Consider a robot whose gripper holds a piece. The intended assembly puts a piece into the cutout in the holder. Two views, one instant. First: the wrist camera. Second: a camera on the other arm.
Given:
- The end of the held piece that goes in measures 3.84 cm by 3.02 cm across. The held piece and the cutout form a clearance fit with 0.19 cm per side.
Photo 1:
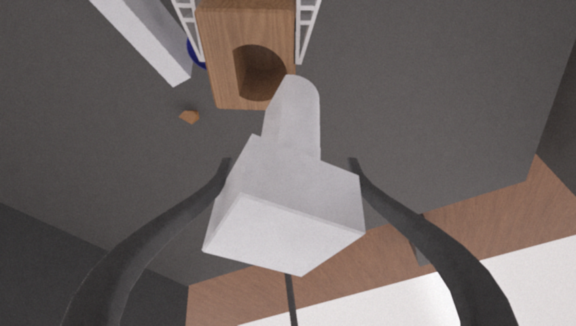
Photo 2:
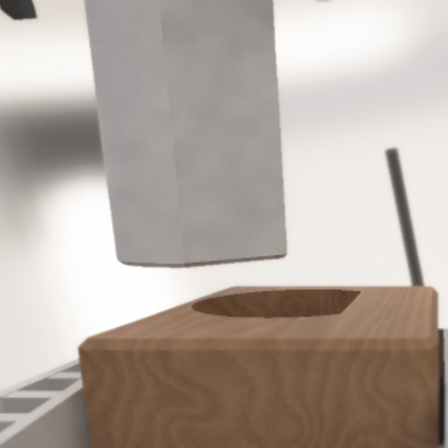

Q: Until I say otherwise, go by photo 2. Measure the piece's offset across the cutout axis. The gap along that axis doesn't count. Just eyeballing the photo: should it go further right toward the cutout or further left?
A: It should go further right.

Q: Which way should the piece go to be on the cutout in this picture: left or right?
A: right

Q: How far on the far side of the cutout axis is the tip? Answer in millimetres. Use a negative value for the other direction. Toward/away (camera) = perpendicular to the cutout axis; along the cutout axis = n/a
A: 19.1

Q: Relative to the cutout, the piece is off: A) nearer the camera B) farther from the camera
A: B

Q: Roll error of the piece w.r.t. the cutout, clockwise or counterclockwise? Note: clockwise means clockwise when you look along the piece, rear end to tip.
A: Clockwise
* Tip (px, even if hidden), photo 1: [290, 99]
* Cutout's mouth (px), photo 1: [255, 75]
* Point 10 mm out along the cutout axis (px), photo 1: [253, 83]
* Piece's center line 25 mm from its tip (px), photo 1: [288, 123]
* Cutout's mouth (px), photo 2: [294, 301]
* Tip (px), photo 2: [207, 261]
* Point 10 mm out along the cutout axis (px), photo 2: [292, 255]
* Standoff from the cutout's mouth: 7.8 mm
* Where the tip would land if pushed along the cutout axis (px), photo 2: [210, 293]
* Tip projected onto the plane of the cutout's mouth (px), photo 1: [290, 92]

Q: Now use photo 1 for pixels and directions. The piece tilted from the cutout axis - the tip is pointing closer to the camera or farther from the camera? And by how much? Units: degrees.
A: 0 degrees
